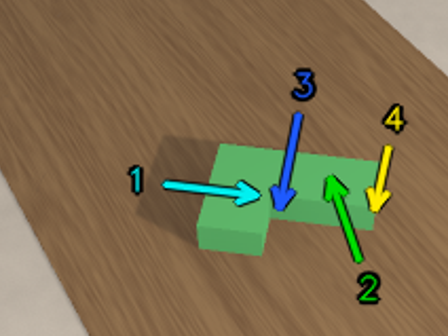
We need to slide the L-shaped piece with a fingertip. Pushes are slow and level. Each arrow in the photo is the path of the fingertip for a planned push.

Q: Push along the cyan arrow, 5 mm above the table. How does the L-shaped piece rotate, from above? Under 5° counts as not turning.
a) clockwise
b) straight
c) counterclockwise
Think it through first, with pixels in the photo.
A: The push goes from [166, 184] to [256, 195].
In the photo, it goes mostly right.
The center of mass is at [281, 194].
The push's line passes through the center of mass.
Pushing right, through the center of mass, slides it with almost no turn.
Answer: b
